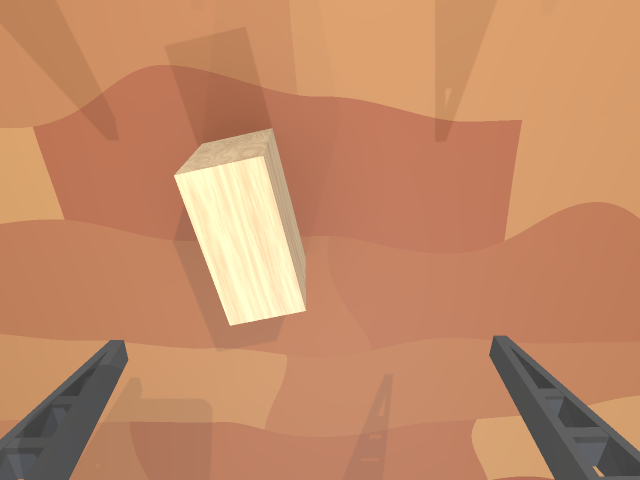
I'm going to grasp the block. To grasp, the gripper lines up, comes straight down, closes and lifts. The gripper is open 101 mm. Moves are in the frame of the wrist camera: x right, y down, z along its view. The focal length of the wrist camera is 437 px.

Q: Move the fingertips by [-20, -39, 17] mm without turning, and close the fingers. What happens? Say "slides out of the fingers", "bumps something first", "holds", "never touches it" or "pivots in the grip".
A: holds

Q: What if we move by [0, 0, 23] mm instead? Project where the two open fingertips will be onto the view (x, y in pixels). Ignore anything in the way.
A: [157, 332] and [464, 329]

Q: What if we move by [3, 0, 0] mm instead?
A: [138, 350] and [502, 345]

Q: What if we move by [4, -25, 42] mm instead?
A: [187, 252] and [457, 251]

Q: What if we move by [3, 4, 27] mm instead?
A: [172, 340] and [470, 337]

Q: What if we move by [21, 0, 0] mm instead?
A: [204, 350] and [567, 345]
